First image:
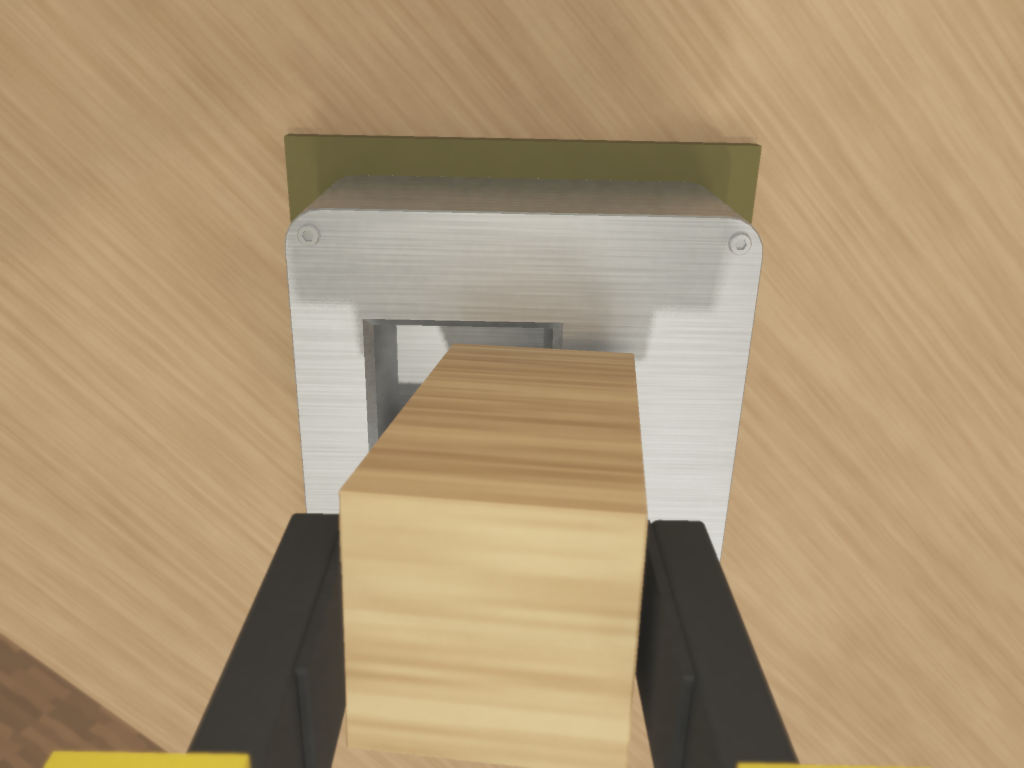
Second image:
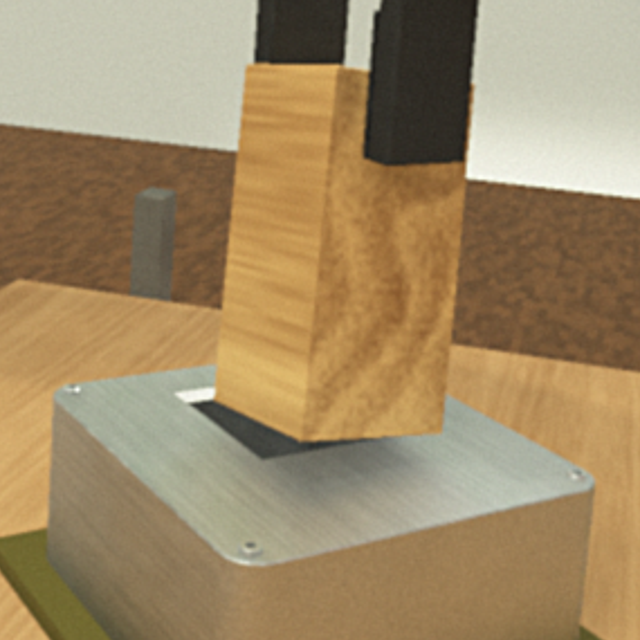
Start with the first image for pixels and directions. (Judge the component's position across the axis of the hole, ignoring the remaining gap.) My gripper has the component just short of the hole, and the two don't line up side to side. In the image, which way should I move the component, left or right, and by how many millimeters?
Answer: Left, 17.2 mm
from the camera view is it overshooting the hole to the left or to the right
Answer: to the right
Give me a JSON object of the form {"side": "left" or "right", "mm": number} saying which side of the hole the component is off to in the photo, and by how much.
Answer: {"side": "right", "mm": 17.2}
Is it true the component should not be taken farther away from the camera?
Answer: Yes
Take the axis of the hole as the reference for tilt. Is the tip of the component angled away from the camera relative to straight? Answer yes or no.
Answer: yes
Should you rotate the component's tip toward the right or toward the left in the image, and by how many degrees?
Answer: Toward the left, 7°
